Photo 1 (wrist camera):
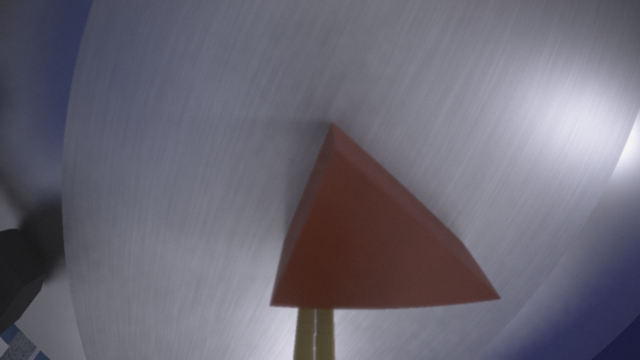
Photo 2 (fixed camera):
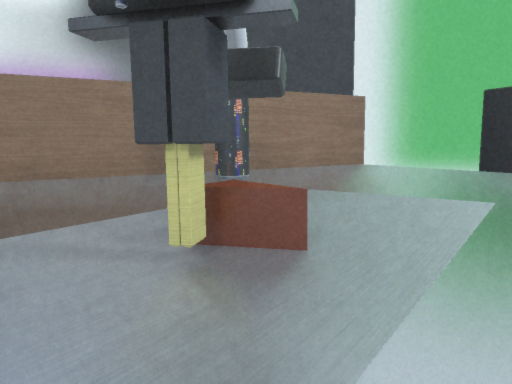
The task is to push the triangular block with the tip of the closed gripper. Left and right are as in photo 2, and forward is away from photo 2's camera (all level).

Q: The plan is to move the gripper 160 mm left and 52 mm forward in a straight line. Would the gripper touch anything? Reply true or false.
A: true
